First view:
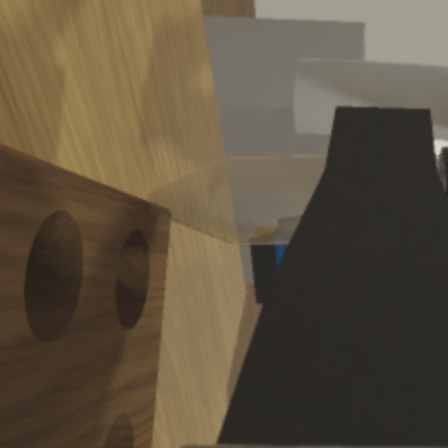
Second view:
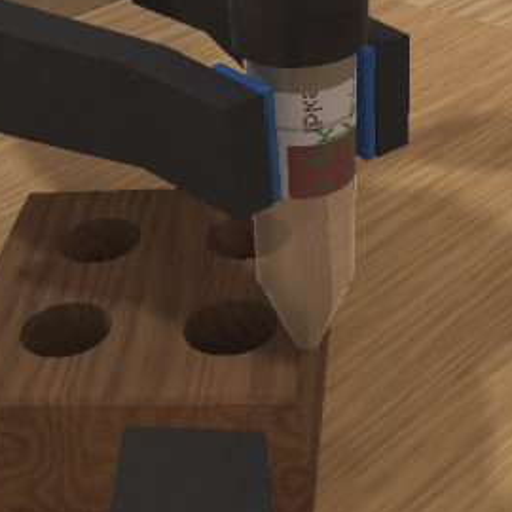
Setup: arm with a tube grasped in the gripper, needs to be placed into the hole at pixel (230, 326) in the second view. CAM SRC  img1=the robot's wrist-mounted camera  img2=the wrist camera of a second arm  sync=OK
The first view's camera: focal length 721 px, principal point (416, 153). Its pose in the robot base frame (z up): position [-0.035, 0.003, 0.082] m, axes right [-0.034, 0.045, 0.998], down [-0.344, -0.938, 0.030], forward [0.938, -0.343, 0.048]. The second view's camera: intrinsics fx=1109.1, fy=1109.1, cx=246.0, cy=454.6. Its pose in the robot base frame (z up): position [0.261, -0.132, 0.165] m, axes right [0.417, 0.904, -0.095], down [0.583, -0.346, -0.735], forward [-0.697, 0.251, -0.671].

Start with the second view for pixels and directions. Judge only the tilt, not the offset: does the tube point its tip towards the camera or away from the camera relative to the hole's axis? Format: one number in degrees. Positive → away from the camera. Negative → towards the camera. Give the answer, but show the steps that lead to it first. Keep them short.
If it were straight, the tube would be seen about 53° from end-on
It's seen about 53° from end-on
Its back end leans 53 - 53 = 0°
=> 0
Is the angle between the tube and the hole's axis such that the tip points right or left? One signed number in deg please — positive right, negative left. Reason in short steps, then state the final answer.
Tip at (307, 342)
50 mm back along its center line: (301, 99)
If it were straight, that would be at (289, 99)
The difference has a component of 11.2 px right
At about 6.08 px/mm, that's 11.2 / 6.08 = 1.8 mm
Its back end leans asin(1.8 / 50) = 2° that way, so its tip points left
=> -2
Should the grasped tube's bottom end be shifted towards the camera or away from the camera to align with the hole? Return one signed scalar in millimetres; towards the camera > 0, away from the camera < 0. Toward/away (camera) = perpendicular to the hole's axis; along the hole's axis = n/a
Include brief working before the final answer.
The second view: tip at (307, 342), hole at (230, 326)
The first view: tip at (151, 201), hole at (133, 279)
Let g be the gap along the axis, d the offset away from the second view's camera, and s the offset to the right in the second view
s ≈ 14.9 mm
In the second view it looks -5.0 mm out along the axis: 0.81 g + 0.58 d - 0.02 s = -5.0
In the first view it looks 2.1 mm out along the axis: 0.95 g - 0.31 d - 0.04 s = 2.1
Solving: g = 0.1 mm, d = -8.3 mm
=> -8.3
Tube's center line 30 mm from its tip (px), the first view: (298, 199)
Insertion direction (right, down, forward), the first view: [-1.00, -0.03, -0.05]
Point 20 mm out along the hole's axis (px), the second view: (219, 240)
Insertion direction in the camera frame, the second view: [0.09, 0.73, 0.67]
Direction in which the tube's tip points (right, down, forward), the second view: [0.06, 0.73, 0.68]
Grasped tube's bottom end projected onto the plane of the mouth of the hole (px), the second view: (307, 343)
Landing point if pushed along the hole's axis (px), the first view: (150, 201)
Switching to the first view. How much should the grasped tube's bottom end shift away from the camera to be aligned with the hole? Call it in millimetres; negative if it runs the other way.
-6.9
